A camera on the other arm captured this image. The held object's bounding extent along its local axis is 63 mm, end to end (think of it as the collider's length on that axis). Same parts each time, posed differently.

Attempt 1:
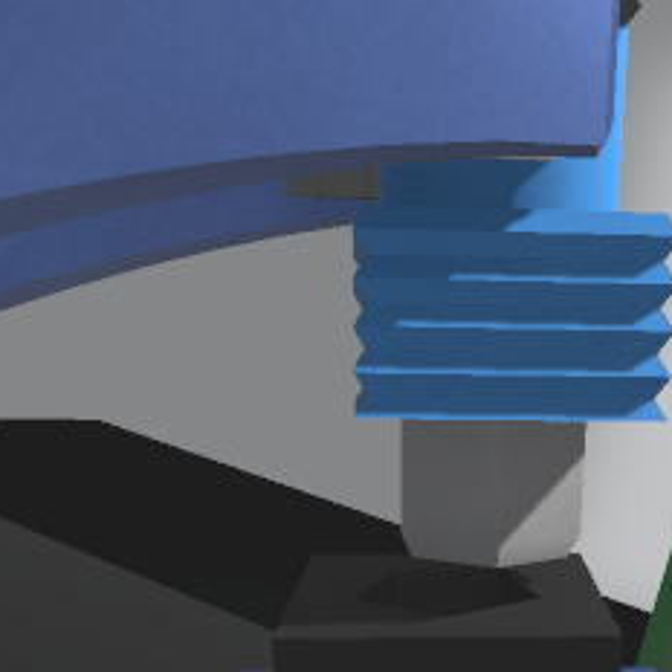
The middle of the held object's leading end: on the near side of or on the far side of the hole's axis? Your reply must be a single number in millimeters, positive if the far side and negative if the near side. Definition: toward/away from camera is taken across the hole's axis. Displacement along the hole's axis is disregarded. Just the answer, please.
4.9
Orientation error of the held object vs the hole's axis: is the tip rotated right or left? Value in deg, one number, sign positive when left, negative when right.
1

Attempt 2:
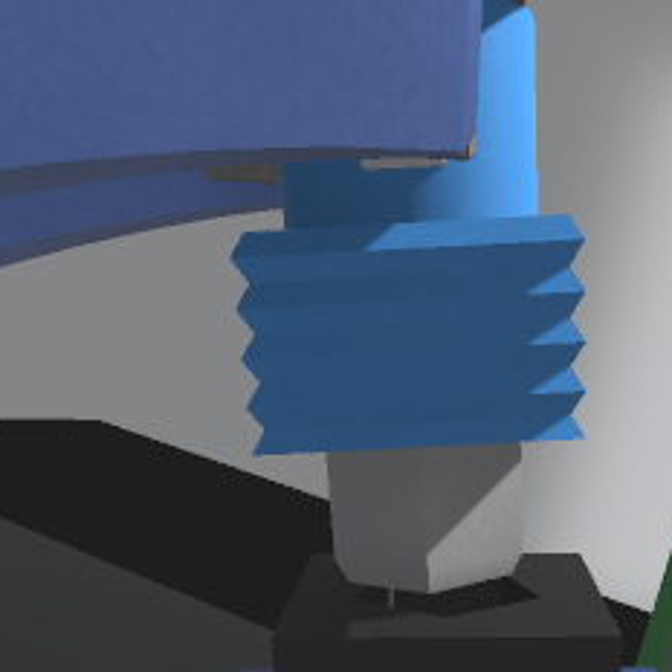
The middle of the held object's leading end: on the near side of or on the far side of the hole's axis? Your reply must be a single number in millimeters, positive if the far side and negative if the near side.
-0.8
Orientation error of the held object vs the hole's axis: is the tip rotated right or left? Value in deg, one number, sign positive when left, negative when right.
-2

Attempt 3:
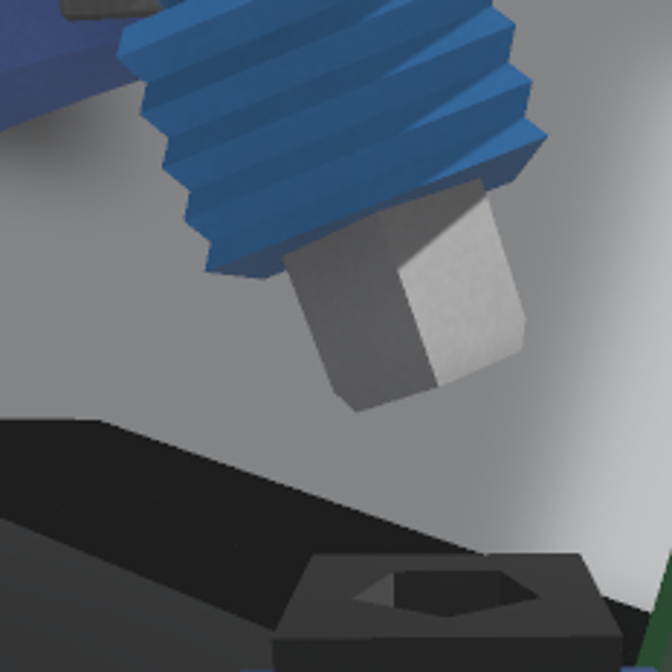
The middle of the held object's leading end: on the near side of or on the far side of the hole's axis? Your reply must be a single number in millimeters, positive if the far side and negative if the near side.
-2.6
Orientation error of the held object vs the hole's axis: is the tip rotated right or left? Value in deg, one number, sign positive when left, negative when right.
-19

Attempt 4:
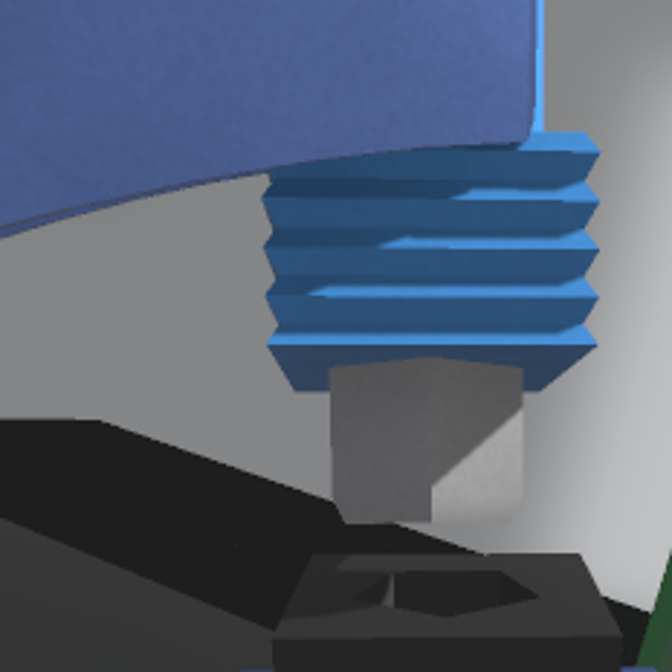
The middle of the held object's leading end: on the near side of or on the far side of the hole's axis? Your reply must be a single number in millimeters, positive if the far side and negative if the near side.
-0.4
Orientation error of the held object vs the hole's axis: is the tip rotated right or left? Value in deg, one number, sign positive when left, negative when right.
0

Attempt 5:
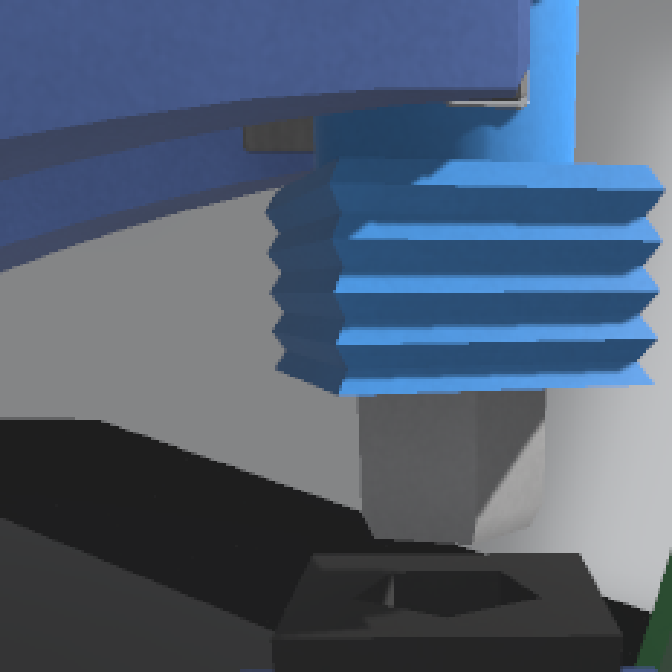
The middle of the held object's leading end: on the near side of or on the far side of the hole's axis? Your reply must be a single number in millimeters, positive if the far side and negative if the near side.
0.0
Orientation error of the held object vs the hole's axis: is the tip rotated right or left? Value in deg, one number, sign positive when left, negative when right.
0

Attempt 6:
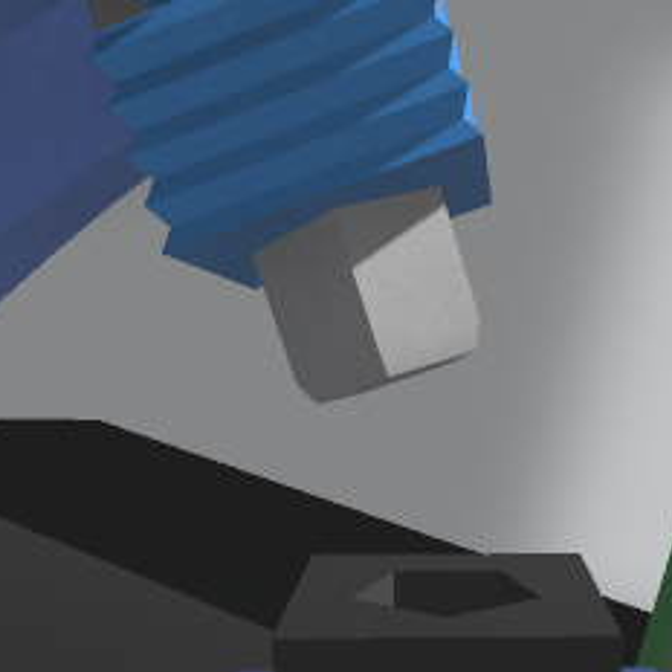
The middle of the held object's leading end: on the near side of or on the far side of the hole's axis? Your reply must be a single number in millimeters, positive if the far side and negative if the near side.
2.6
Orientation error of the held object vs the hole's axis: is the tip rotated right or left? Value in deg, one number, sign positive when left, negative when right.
-17

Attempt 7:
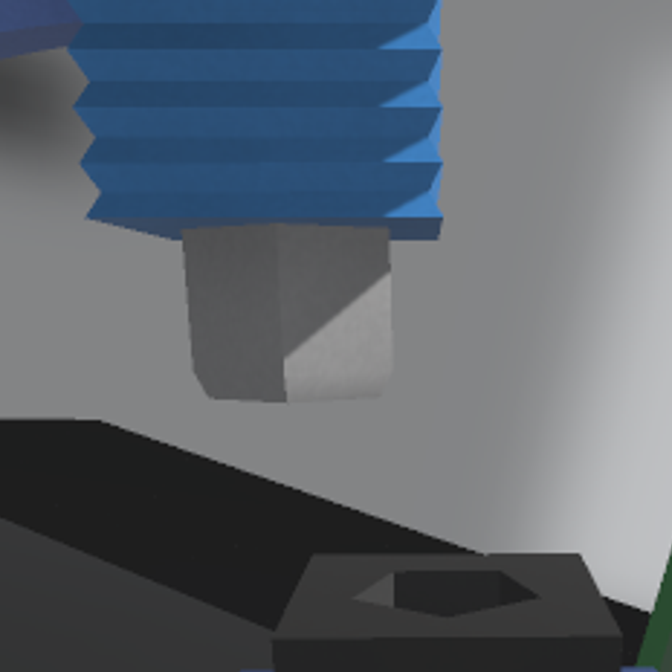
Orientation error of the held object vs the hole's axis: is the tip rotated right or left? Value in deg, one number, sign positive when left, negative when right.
0

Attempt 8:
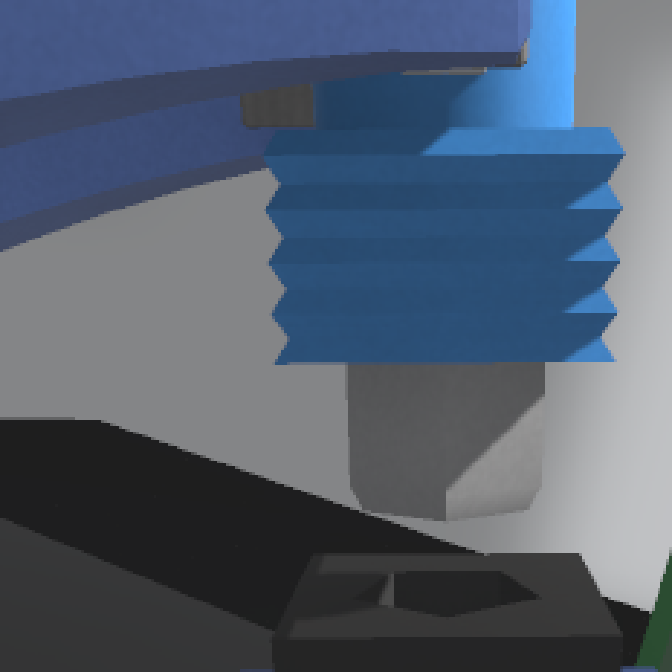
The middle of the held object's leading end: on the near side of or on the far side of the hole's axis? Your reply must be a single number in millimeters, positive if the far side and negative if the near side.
0.0
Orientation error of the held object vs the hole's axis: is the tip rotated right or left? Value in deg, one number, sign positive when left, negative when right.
0
